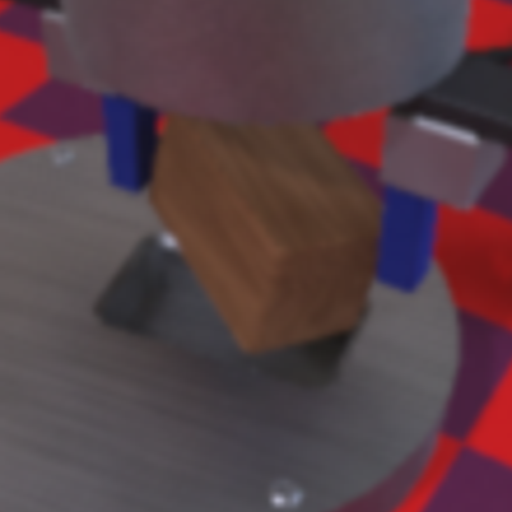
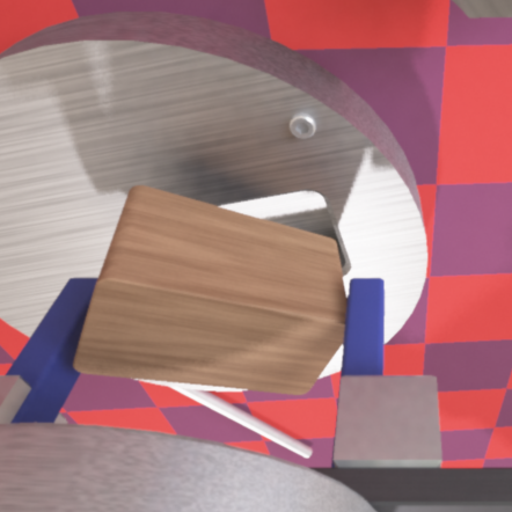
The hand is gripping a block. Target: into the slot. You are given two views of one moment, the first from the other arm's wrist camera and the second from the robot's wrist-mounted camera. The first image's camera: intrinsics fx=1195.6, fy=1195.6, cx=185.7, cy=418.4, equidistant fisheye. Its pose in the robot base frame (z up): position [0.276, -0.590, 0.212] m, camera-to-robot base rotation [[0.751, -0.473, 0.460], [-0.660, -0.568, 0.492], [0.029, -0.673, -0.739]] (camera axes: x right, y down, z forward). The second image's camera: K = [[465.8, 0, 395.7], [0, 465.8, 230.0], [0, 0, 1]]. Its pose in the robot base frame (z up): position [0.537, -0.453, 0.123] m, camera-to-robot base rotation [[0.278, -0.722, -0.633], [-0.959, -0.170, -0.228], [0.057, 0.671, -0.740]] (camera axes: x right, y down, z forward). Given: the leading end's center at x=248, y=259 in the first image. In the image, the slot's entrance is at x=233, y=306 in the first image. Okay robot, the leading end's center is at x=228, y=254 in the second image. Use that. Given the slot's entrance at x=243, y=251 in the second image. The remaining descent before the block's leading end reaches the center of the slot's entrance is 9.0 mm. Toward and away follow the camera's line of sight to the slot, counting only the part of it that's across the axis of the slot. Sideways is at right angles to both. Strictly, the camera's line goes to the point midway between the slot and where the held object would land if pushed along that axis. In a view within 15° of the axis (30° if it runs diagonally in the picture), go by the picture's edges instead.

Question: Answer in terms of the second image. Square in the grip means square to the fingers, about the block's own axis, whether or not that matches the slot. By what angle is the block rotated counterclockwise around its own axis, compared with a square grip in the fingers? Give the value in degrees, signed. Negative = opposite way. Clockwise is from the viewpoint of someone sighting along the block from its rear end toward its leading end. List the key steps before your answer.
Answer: Across its leading end, its midline runs from x=117, y=228 to x=318, y=275
Square in the fingers, that would run from x=122, y=270 to x=326, y=240
So it's rolled about 31° clockwise
=> -31

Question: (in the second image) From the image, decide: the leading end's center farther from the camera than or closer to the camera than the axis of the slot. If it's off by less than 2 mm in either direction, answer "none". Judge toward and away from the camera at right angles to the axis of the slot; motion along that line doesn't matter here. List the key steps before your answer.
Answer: The second image: leading end at x=228, y=254, slot at x=243, y=251
The first image: leading end at x=248, y=259, slot at x=233, y=306
Let g be the gap along the axis, d the offset away from the second image's camera, and s the offset to the right in the second image
s ≈ -3.9 mm
In the second image it looks 1.8 mm out along the axis: 0.72 g + 0.69 d + 0.01 s = 1.8
In the first image it looks 11.6 mm out along the axis: 0.74 g - 0.42 d - 0.52 s = 11.6
Solving: g = 9.1 mm, d = -6.8 mm
=> closer

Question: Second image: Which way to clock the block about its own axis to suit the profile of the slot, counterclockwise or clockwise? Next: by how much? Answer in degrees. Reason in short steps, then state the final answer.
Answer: Across its leading end, its midline runs from x=117, y=228 to x=318, y=275
Matched to the slot, that would run from x=130, y=282 to x=322, y=227
So it's rolled about 41° clockwise
=> counterclockwise, 41°

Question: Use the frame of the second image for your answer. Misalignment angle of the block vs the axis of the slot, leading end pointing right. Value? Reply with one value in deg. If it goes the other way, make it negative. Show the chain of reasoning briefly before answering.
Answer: Leading end at x=228, y=254
30 mm back along its center line: x=222, y=341
If it were straight, that would be at x=201, y=345
The difference has a component of 19.2 px right
At about 4.52 px/mm, that's 19.2 / 4.52 = 4.2 mm
Its rear end leans asin(4.2 / 30) = 8° that way, so its leading end points left
=> -8

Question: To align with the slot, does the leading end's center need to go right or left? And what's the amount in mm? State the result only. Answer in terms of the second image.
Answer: right, 3.9 mm

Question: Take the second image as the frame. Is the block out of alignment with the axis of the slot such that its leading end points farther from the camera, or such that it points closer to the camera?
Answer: farther
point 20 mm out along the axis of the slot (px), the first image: x=238, y=241
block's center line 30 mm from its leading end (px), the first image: x=278, y=163
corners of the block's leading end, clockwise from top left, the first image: x=143, y=195, x=250, y=176, x=359, y=327, x=246, y=356
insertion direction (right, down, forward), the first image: [-0.03, 0.67, 0.74]
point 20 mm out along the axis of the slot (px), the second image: x=230, y=302
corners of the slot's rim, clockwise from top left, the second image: x=124, y=227, x=319, y=192, x=348, y=272, x=180, y=299
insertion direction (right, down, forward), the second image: [-0.06, -0.67, 0.74]
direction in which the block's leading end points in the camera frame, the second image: [-0.22, -0.63, 0.74]
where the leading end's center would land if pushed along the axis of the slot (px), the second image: x=234, y=232
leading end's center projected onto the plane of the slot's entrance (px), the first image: x=246, y=287

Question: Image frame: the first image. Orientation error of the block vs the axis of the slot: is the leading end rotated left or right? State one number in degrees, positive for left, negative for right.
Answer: 9
